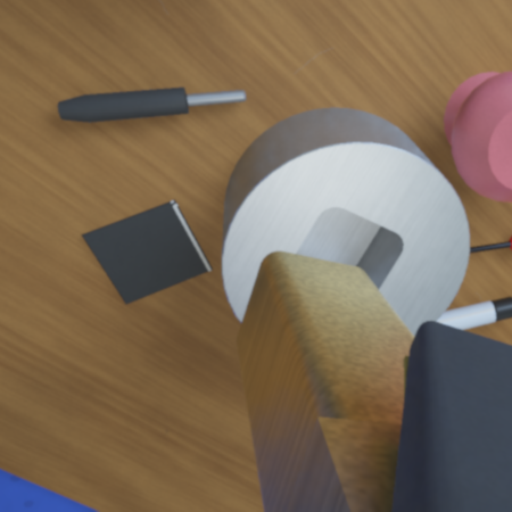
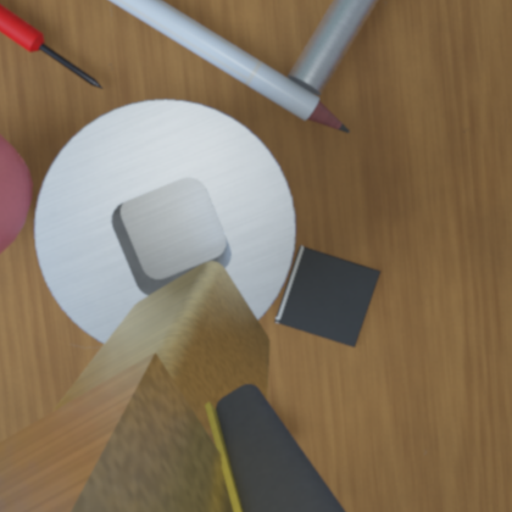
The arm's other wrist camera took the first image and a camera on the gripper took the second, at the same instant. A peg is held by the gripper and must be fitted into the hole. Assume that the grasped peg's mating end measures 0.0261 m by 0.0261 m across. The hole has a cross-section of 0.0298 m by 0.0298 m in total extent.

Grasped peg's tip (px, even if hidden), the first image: [303, 307]
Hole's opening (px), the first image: [346, 260]
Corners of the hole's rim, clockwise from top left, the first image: [327, 200], [410, 239], [363, 315], [278, 283]
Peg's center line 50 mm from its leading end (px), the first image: [351, 419]
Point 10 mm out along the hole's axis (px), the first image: [351, 275]
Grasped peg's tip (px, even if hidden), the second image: [200, 328]
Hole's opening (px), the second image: [171, 237]
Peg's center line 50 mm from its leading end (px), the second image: [162, 426]
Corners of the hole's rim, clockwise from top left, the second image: [105, 209], [199, 171], [237, 265], [143, 302]
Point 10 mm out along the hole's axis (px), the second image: [170, 242]
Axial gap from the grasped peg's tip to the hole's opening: 38.9 mm
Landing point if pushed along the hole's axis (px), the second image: [197, 293]
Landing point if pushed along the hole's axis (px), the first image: [290, 240]

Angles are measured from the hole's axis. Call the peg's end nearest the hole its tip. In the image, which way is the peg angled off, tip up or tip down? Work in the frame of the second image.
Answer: Tip up

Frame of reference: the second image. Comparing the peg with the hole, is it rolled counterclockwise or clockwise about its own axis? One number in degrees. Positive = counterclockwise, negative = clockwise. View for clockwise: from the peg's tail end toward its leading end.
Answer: 10

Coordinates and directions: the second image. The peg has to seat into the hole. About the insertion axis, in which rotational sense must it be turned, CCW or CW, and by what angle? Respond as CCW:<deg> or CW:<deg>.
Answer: CW:10

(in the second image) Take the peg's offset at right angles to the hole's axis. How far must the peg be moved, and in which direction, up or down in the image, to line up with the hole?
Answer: 16.5 mm up

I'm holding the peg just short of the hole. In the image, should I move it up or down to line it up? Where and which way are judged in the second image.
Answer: up

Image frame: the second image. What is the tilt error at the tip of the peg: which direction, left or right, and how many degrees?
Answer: Right, 8°

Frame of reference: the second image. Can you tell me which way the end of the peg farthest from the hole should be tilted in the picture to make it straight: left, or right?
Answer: Right

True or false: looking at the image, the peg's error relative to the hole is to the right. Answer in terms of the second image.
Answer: True

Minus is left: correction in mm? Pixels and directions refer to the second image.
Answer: -7.7 mm
